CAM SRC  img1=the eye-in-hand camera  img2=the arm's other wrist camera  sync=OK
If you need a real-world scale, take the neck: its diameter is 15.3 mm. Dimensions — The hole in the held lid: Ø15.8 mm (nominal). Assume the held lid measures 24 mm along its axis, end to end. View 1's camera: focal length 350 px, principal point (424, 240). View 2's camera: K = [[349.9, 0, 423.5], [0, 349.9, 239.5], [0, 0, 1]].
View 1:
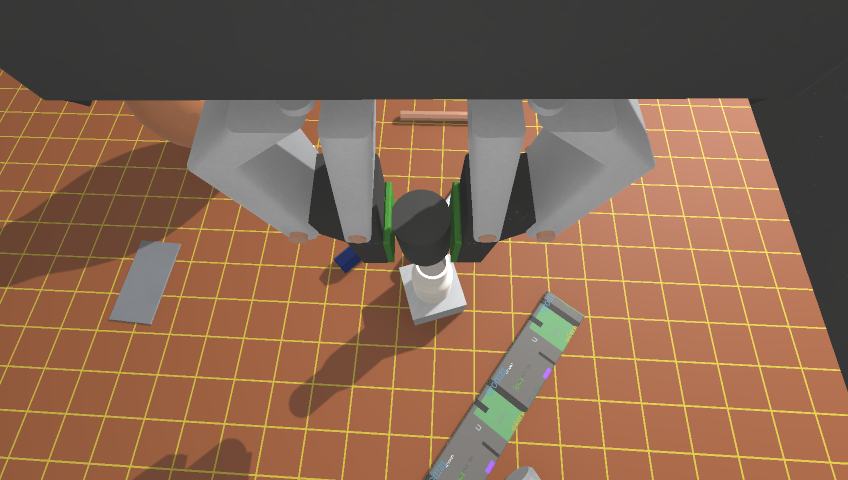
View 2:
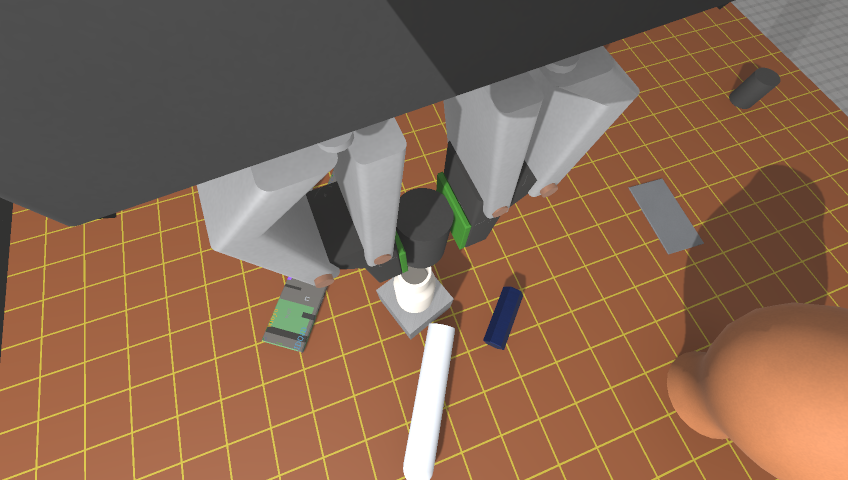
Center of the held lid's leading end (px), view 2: (419, 245)

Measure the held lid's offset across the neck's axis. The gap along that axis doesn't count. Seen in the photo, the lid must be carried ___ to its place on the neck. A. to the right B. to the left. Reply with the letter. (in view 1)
A
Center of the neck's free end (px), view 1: (432, 262)
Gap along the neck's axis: 27.7 mm
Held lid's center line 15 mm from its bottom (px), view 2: (422, 226)
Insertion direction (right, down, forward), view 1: [0.02, 0.35, 0.94]
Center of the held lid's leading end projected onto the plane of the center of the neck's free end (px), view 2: (419, 267)
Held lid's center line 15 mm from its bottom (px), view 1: (422, 227)
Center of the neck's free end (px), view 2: (414, 270)
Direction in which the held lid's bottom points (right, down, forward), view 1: [0.07, 0.33, 0.94]
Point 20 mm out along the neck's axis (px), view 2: (414, 255)
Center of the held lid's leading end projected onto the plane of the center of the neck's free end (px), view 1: (426, 263)
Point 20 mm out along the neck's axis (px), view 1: (432, 248)
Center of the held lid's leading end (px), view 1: (425, 242)
